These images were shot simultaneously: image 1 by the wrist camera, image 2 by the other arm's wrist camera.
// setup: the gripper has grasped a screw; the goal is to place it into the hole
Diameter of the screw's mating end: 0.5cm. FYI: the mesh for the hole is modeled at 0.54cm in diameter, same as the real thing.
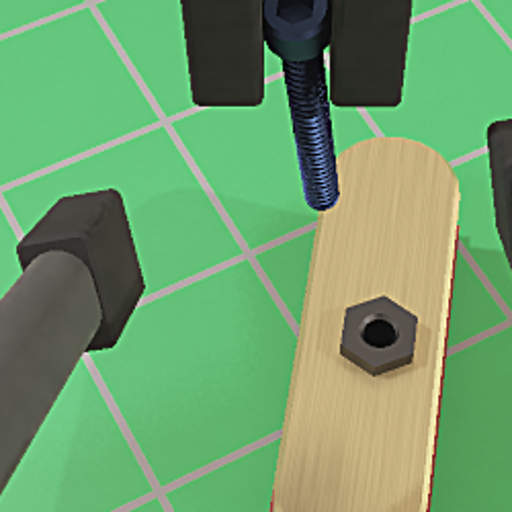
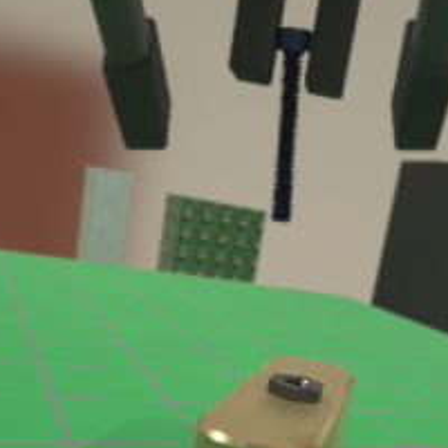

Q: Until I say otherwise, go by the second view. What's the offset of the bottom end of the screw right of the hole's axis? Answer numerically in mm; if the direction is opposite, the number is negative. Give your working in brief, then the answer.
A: Leading end at [281, 220], hole at [297, 381]
Gap along the axis ≈ 35.7 mm
Pushed straight in, it lands at [254, 373]
Its miss has a component of 43.9 px left
Scale that way ≈ 4.24 px/mm
Offset = 43.9 / 4.24 = 10.4 mm
Answer: -10.4
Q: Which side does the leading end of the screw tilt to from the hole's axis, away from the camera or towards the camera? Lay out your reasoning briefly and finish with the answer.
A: If it were straight, the screw would be seen about 89° from end-on
It's seen about 82° from end-on
Its tail end leans 89 - 82 = 7° towards the camera, so its leading end points away from the camera
Answer: away
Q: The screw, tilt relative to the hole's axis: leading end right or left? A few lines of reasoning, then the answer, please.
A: Leading end at [281, 220]
30 mm back along its center line: [291, 73]
If it were straight, that would be at [306, 78]
The difference has a component of 14.4 px left
At about 4.78 px/mm, that's 14.4 / 4.78 = 3.0 mm
Its tail end leans asin(3.0 / 30) = 6° that way, so its leading end points right
Answer: right
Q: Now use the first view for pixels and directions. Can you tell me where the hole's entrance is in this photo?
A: [379, 330]
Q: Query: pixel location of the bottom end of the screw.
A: [322, 196]
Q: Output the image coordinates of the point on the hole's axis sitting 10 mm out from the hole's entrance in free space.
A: [383, 297]
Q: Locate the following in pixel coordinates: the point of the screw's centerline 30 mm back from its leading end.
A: [302, 56]
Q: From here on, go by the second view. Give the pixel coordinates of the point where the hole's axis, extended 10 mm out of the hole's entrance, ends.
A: [305, 340]
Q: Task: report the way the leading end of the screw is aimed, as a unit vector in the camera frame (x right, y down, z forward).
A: [-0.08, 0.93, 0.36]
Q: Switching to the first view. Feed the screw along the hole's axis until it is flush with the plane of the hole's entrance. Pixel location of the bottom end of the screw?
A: [317, 332]
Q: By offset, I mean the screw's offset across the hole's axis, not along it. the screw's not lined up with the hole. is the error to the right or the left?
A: to the left
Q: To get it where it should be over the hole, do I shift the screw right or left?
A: right
